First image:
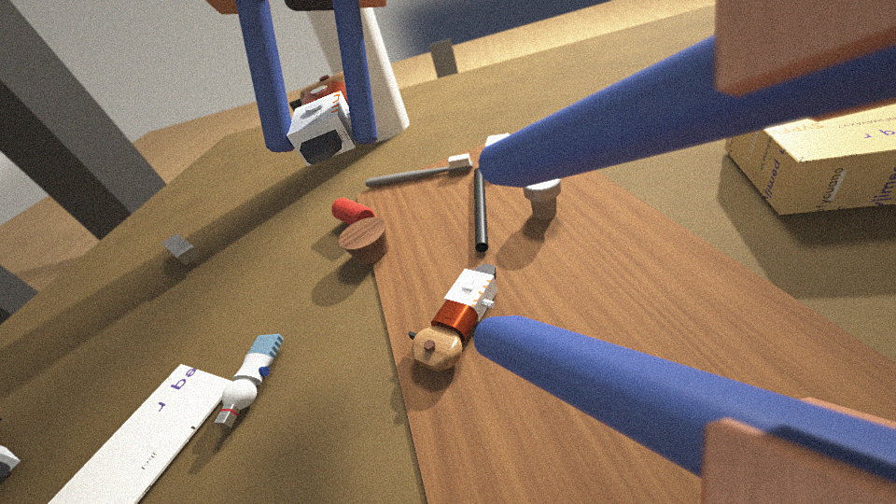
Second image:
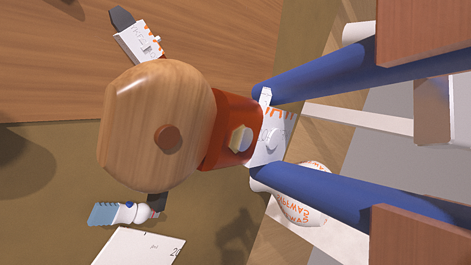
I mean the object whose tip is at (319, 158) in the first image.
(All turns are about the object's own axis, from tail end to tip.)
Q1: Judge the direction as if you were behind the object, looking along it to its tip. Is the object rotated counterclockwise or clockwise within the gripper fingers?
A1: Clockwise
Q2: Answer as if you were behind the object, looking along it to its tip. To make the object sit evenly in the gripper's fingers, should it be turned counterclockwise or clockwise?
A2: Counterclockwise
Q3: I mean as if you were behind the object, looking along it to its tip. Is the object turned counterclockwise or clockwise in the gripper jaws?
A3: Clockwise
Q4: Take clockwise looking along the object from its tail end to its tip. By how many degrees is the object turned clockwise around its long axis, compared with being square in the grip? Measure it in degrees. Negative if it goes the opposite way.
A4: 17
